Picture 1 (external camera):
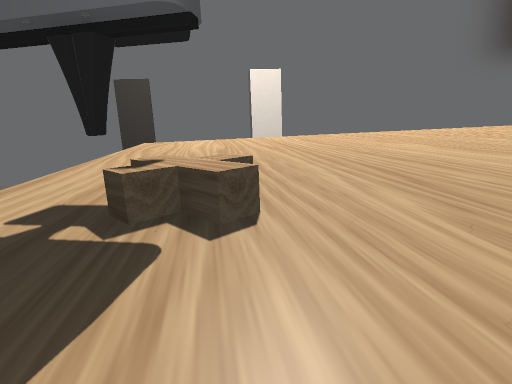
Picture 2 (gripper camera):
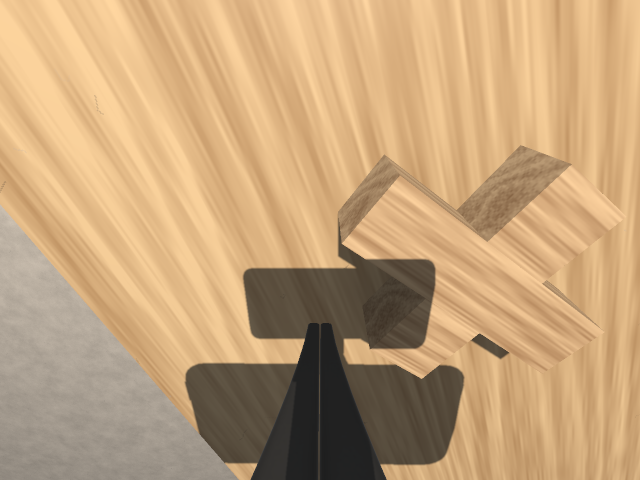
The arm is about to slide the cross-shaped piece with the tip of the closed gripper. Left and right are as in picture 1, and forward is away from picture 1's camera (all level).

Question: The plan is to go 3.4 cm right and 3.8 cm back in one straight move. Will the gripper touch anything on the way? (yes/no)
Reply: no
